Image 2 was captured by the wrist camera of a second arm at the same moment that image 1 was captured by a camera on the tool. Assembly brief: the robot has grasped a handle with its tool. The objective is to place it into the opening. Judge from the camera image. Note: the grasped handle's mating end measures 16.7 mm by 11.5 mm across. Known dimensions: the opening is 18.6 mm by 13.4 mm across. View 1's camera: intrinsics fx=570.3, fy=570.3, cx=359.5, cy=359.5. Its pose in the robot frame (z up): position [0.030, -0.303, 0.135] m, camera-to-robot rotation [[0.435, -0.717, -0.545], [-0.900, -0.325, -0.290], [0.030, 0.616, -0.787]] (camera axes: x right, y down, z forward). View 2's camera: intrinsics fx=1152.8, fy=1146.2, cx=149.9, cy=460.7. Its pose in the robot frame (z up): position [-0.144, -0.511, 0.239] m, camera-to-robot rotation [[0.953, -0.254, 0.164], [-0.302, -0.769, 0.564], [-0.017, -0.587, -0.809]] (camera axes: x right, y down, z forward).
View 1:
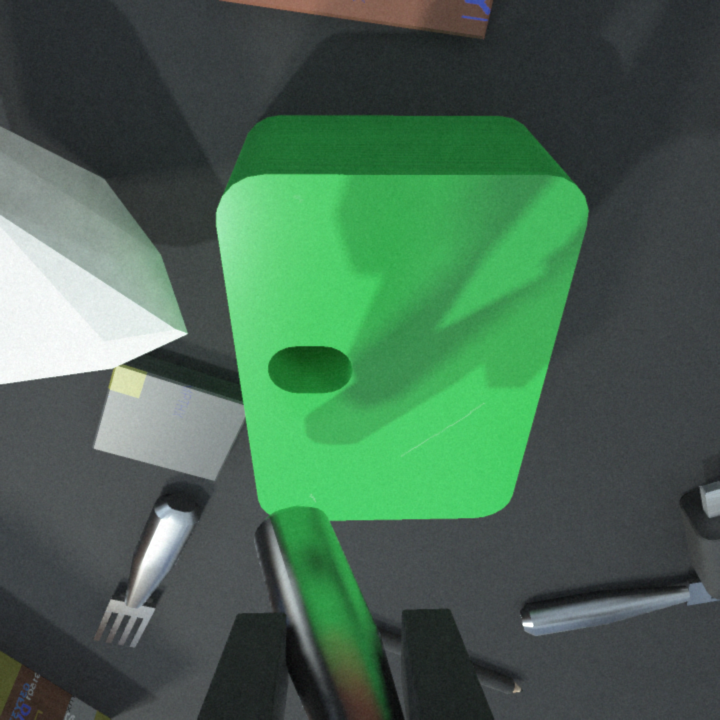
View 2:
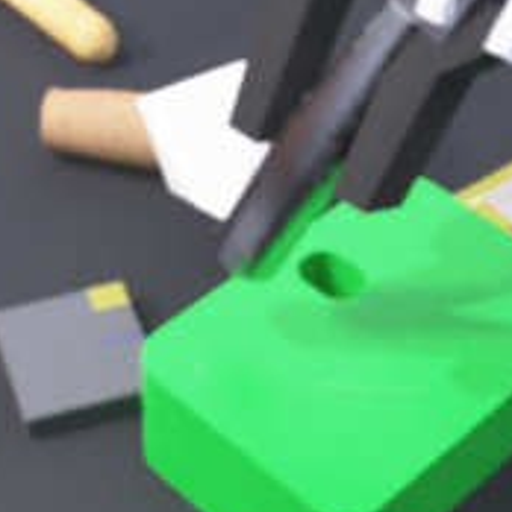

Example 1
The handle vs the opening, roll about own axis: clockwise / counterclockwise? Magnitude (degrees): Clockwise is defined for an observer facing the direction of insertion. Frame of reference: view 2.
0°
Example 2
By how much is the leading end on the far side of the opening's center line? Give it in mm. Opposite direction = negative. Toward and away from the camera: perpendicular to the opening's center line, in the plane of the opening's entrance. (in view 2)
-18.3
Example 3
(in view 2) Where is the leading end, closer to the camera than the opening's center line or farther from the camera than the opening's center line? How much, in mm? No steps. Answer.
Closer, 18.3 mm
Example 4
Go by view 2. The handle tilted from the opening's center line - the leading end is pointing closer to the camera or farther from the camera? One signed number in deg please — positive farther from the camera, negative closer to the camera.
2
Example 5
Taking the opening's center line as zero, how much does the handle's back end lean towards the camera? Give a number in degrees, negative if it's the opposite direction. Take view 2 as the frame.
2
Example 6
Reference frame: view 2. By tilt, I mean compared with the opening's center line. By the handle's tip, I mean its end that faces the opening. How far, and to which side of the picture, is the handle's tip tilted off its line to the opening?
22° to the left
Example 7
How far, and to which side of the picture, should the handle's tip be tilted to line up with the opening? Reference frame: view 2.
22° to the right
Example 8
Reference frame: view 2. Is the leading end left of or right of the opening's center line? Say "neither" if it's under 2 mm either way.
Left
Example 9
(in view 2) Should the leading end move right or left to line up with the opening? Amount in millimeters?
Right, 21.8 mm
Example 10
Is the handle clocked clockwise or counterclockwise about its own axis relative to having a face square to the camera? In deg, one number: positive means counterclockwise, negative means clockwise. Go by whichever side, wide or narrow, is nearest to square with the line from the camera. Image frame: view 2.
-21
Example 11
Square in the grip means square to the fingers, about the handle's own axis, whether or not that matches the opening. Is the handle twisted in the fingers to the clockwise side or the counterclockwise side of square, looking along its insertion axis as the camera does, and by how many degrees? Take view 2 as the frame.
the counterclockwise side, 2 degrees
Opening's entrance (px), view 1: x=310, y=370
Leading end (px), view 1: x=287, y=519
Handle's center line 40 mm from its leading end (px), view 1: x=343, y=675
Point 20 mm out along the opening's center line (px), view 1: x=306, y=436
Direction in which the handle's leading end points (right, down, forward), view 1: [-0.34, -0.40, 0.85]
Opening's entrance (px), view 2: x=331, y=275
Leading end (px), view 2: x=238, y=264
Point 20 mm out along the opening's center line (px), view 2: x=341, y=213
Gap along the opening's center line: 18.7 mm
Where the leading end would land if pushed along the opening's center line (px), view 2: x=235, y=321
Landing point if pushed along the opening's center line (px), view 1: x=293, y=457
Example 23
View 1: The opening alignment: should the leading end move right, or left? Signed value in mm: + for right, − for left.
2.5
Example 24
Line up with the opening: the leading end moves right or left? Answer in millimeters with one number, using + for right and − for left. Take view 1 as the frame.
2.5
